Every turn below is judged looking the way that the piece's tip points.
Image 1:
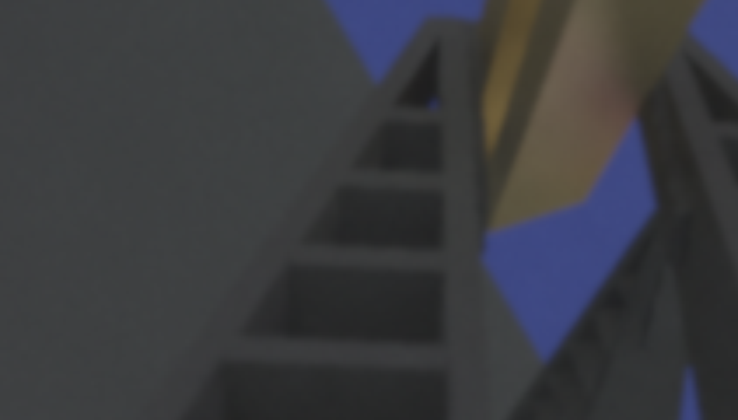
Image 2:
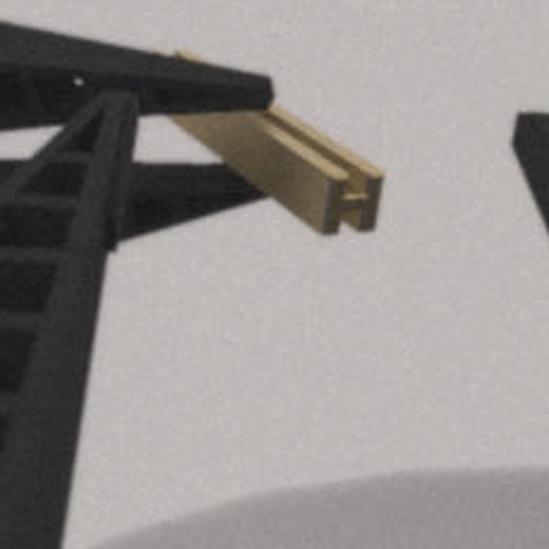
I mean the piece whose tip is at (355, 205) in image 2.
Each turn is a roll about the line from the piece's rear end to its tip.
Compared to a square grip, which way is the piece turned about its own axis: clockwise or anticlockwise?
anticlockwise
